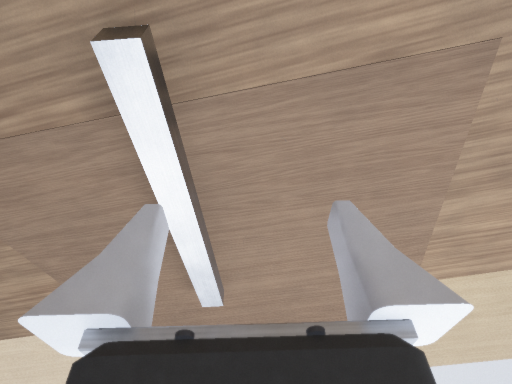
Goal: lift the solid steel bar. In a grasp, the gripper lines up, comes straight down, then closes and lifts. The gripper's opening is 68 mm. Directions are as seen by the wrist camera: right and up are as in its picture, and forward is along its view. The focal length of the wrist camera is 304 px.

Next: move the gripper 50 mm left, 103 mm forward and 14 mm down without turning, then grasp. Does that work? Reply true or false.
true

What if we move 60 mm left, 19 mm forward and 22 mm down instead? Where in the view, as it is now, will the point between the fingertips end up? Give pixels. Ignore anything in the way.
[124, 258]

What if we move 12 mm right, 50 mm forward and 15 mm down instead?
[271, 234]
